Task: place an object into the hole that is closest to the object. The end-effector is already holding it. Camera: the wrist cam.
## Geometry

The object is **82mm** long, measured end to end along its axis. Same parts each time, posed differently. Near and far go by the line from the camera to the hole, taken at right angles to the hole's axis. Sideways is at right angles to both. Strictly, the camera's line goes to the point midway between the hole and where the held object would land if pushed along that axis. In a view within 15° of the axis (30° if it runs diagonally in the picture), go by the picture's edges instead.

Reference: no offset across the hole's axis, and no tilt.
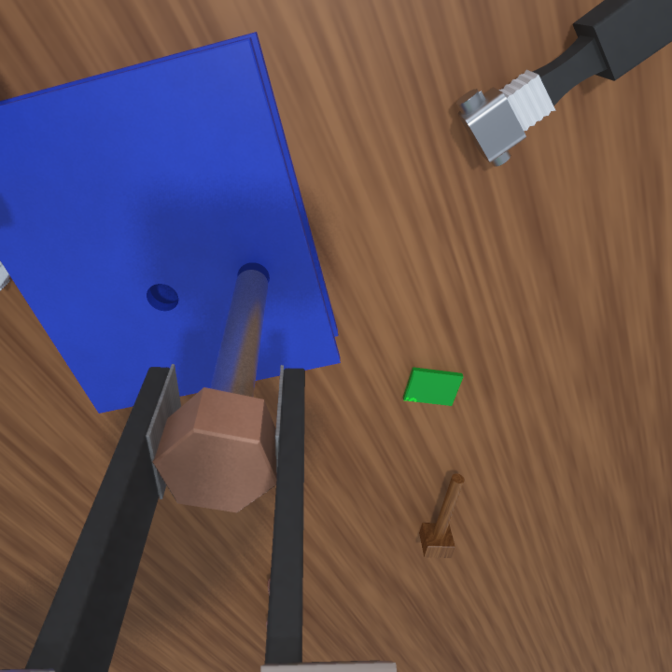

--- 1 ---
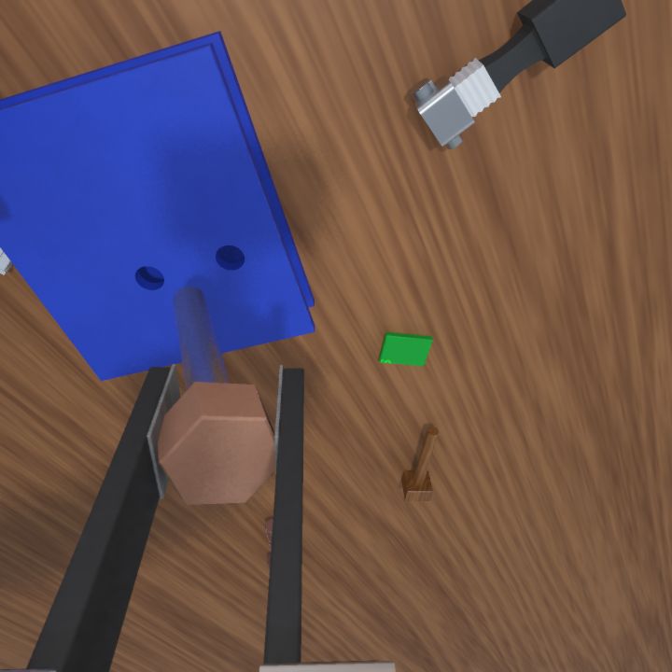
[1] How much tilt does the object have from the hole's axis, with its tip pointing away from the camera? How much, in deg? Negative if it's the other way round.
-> 15.0
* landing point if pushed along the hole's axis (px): (202, 256)
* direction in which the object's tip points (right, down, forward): [-0.32, -0.46, 0.83]

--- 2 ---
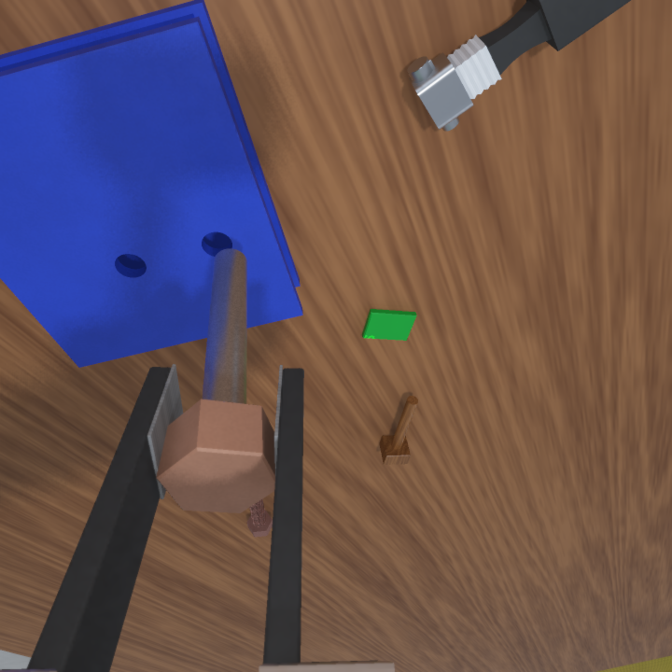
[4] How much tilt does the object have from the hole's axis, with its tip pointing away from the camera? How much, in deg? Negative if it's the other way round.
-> 3.6
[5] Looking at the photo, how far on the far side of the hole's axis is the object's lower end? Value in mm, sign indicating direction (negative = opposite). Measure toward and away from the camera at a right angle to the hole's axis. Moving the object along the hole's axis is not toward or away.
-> -8.3
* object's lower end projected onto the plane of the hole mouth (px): (232, 226)
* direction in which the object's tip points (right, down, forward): [-0.12, -0.66, 0.74]
